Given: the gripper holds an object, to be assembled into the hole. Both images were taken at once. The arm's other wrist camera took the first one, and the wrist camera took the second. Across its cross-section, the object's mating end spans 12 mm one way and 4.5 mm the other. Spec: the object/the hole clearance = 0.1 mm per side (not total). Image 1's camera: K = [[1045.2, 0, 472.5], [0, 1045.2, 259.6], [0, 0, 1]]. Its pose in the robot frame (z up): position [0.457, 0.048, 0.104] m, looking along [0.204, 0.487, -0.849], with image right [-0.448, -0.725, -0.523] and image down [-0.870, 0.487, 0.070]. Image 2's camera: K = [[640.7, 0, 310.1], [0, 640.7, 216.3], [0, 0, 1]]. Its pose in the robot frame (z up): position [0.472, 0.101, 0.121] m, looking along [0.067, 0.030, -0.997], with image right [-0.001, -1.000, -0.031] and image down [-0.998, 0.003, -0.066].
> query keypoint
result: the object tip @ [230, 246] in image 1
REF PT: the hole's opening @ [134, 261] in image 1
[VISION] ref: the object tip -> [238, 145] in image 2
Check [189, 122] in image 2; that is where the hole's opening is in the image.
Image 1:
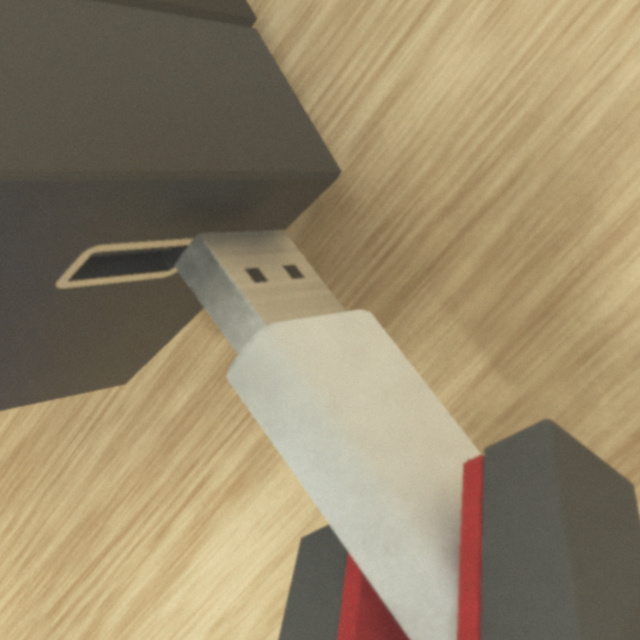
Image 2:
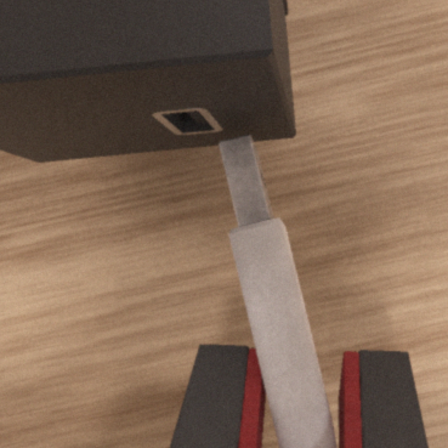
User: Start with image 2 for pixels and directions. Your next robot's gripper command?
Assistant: Swing the object's back end 8° left, pivoting on its tip. Turn it 2° counterclockwise, as seen from its back end. Move the object 6.4 mm left and 5.8 mm towards the camera. Then push it straight in.
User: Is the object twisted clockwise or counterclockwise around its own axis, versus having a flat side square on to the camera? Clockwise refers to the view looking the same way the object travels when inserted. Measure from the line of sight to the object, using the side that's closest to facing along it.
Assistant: counterclockwise
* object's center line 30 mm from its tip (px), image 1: [414, 494]
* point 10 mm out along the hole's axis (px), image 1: [181, 351]
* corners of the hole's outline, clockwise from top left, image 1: [92, 251], [196, 243], [170, 270], [65, 281]
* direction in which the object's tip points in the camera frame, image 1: [-0.61, -0.73, 0.31]
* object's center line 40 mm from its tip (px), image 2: [305, 421]
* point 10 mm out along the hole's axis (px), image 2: [195, 196]
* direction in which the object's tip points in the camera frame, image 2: [-0.24, -0.97, 0.07]
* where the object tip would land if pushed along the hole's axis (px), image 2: [237, 128]
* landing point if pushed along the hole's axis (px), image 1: [218, 225]
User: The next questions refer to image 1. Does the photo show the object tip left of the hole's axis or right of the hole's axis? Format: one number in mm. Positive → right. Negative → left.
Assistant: 8.5
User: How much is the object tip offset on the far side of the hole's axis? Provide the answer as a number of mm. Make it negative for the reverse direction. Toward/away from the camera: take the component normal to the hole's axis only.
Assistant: 1.3
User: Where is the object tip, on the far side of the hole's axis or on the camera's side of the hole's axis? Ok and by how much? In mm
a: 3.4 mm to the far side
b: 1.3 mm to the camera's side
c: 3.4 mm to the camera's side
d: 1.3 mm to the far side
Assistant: d
